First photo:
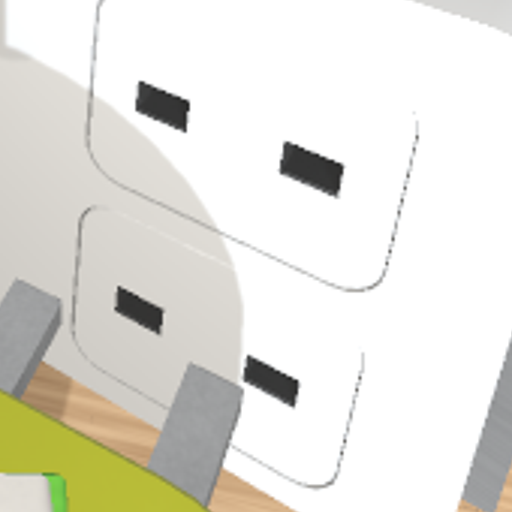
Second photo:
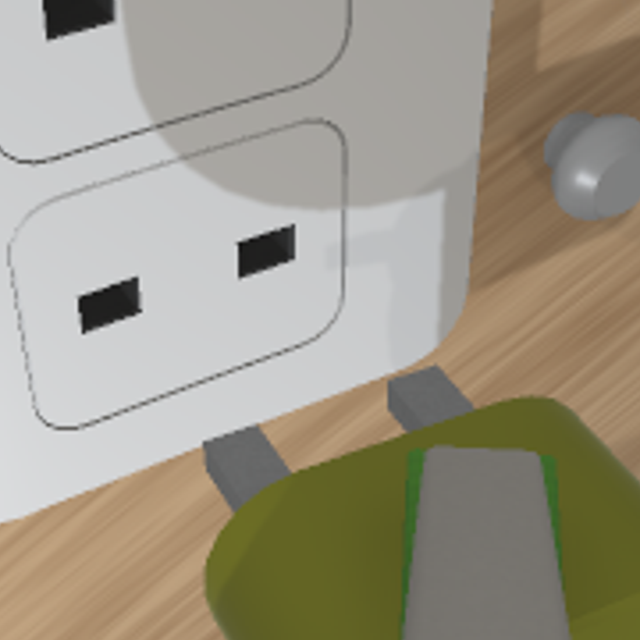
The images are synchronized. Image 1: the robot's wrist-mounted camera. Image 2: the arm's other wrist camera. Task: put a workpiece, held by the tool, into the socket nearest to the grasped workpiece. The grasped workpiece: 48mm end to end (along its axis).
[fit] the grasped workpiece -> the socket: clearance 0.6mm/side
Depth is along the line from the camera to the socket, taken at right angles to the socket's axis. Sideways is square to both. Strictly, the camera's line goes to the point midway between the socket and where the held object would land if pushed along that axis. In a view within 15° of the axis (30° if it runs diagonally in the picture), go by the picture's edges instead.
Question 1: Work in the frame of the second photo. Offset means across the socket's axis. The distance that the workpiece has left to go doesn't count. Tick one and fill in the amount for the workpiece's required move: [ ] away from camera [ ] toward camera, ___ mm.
Away from camera, 3.8 mm
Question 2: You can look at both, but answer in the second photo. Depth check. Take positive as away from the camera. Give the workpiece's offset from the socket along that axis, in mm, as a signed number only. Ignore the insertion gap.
-3.8
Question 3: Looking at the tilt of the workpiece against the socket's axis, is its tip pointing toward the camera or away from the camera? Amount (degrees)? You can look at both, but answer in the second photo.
5 degrees away
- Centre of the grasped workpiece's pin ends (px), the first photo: x=124, y=339
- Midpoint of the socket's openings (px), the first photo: x=233, y=136
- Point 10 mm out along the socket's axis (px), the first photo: x=207, y=180
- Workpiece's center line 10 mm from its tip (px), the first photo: x=88, y=414
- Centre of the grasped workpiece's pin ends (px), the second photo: x=321, y=413
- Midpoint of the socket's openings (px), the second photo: x=189, y=277
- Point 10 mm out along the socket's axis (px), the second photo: x=224, y=320
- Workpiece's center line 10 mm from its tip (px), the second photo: x=362, y=466
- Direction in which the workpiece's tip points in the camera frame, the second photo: [-0.50, -0.63, 0.60]
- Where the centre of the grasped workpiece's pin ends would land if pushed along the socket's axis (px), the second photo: x=187, y=250
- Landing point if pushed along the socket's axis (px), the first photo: x=230, y=160
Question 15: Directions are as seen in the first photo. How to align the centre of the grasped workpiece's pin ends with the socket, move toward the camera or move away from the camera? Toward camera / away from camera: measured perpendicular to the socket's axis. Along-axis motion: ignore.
Toward
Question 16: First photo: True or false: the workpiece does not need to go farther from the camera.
True
